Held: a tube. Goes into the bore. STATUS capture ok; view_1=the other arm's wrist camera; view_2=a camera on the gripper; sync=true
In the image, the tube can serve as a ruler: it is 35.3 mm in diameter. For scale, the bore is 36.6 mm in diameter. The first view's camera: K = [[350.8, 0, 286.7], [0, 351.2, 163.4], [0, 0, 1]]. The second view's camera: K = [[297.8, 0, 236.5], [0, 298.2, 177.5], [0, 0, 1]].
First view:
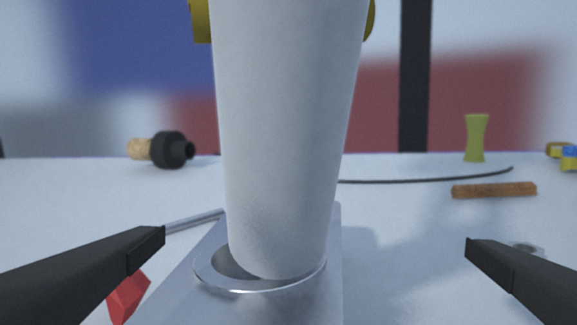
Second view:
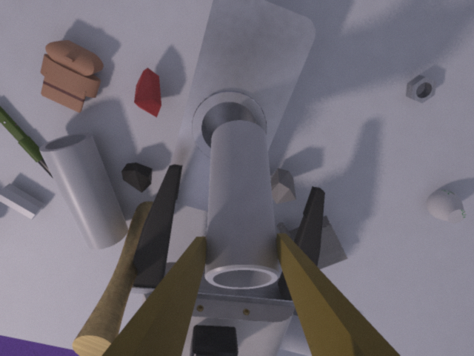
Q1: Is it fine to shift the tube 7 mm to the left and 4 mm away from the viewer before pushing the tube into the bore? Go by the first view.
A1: Not yet. Tilt the tube's rear end 3 deg to the left and 26 deg away from the viewer, pivoting on its tip. Then make that move, and slide it straight in.
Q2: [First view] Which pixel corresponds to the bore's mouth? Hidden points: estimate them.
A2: [260, 254]
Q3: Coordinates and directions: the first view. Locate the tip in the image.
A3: [277, 237]
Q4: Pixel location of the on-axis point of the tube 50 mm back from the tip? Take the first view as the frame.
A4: [283, 117]
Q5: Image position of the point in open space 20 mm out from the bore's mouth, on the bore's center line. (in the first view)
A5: [256, 203]
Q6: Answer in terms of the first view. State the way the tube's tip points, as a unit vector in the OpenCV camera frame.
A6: [-0.05, 0.79, 0.61]
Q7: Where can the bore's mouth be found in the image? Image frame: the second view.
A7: [229, 129]
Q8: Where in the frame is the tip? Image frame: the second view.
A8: [239, 140]
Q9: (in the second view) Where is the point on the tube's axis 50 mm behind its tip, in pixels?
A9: [240, 208]
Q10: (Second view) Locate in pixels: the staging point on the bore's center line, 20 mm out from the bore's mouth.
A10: [228, 140]
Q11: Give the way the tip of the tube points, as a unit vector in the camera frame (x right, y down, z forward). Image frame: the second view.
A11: [-0.01, -0.82, 0.58]
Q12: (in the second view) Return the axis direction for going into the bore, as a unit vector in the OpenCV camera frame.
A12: [-0.01, -0.47, 0.88]
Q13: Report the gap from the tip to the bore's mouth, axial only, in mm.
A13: 8 mm
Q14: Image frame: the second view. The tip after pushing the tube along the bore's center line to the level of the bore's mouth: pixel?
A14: [238, 136]
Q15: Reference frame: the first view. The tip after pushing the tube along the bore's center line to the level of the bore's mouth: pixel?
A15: [278, 257]
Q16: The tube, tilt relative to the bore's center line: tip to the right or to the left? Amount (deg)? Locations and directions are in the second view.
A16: Left, 1 deg
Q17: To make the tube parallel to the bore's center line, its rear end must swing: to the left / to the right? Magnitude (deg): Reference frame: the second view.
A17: Left, 1 deg
